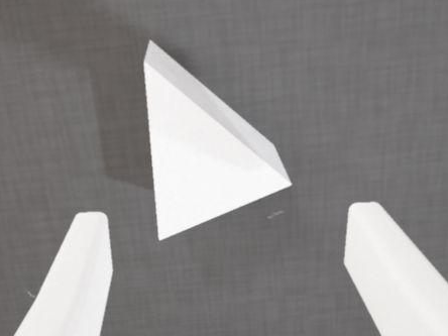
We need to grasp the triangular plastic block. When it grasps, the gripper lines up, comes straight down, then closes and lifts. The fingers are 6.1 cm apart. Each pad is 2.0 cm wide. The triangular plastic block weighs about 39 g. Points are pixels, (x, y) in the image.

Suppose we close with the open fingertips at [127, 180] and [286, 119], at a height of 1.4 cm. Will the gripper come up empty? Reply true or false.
false
